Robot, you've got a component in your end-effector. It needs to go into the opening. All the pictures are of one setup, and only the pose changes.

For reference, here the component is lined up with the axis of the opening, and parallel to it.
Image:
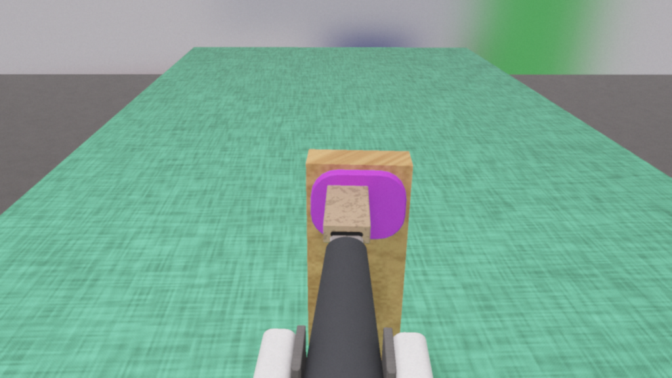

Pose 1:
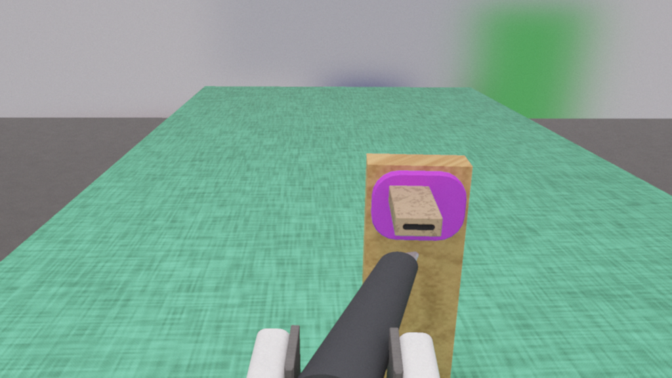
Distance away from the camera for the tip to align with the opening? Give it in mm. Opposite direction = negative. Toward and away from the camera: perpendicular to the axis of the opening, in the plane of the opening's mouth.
-5
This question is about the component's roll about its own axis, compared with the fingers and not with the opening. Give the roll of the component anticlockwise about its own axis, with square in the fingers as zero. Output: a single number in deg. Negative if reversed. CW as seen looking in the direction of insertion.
17
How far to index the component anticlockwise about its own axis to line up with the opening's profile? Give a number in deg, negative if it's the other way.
-17
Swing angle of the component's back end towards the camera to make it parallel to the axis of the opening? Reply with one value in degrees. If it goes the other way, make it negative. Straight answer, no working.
-5
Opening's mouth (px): (418, 227)
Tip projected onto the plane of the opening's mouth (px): (400, 244)

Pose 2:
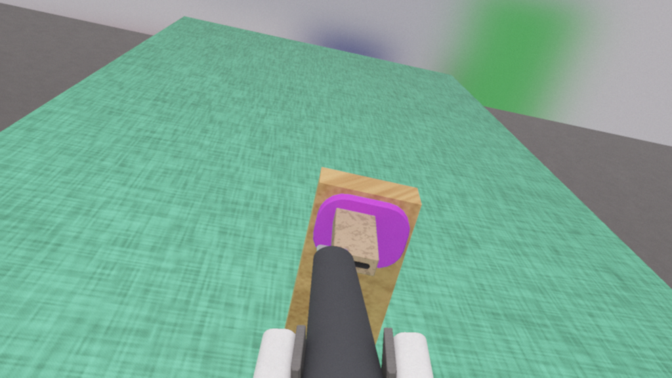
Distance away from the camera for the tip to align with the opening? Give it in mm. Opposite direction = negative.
6
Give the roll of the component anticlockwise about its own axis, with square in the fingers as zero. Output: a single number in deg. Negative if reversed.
-10
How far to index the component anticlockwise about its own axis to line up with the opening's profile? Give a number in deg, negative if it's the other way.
-2
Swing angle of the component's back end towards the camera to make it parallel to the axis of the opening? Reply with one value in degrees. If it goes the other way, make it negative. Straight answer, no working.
-4
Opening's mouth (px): (354, 263)
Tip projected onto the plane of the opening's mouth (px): (332, 247)

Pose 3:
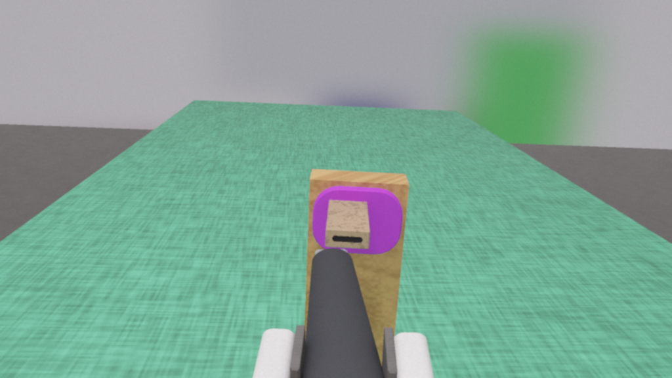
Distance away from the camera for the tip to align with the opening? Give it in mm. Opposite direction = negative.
1
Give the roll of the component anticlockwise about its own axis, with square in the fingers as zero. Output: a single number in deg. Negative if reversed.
0
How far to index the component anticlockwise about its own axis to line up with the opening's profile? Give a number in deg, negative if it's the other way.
-2
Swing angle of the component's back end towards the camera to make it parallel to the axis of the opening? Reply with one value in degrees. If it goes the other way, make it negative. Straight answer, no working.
1
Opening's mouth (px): (347, 239)
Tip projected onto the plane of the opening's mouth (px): (332, 236)
